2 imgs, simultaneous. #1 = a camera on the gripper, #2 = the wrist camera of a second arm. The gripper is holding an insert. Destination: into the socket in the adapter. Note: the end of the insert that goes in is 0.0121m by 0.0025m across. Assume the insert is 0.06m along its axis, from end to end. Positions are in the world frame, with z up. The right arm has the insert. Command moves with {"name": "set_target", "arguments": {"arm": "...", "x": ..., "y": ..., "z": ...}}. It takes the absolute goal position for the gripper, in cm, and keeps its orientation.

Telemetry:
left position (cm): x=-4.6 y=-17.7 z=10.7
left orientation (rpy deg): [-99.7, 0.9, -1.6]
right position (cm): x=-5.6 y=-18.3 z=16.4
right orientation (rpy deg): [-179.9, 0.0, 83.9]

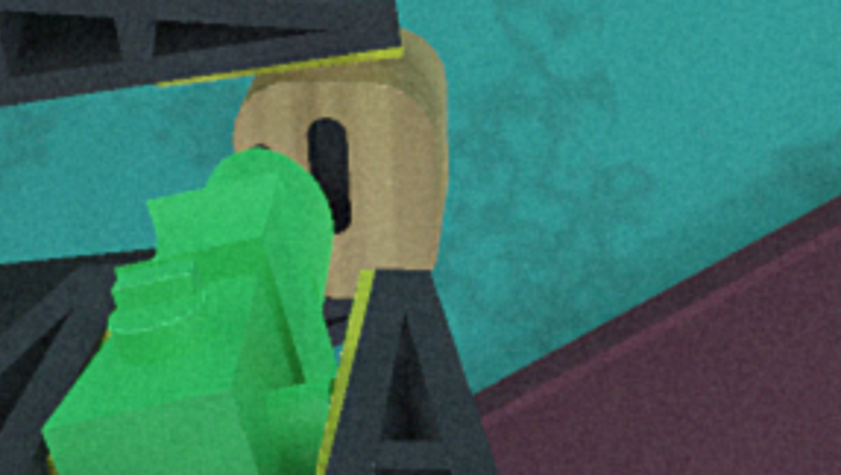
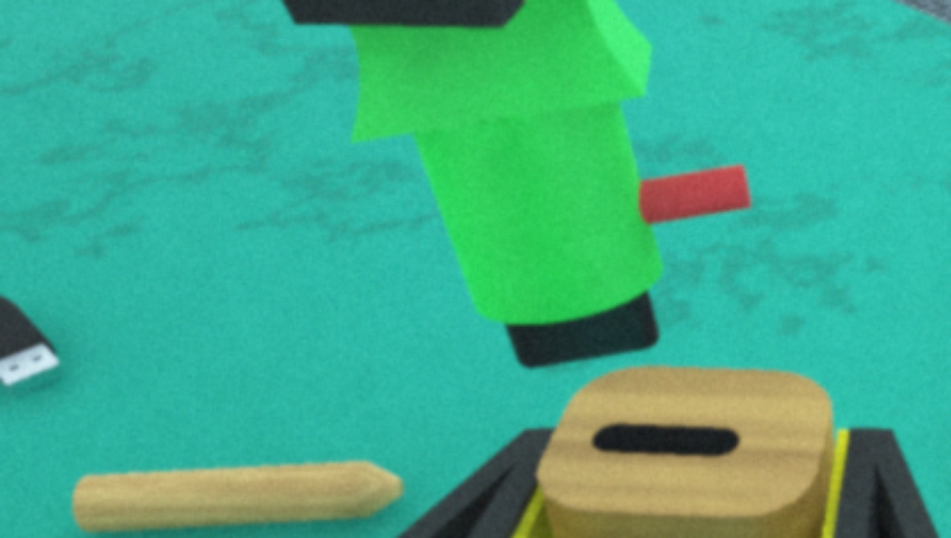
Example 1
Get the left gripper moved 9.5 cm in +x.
{"name": "set_target", "arguments": {"arm": "left", "x": 4.9, "y": -17.7, "z": 10.7}}
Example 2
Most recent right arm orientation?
[-179.9, 0.0, 83.9]
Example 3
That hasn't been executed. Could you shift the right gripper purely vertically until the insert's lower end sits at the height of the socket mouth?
{"name": "set_target", "arguments": {"arm": "right", "x": -5.6, "y": -18.3, "z": 15.2}}
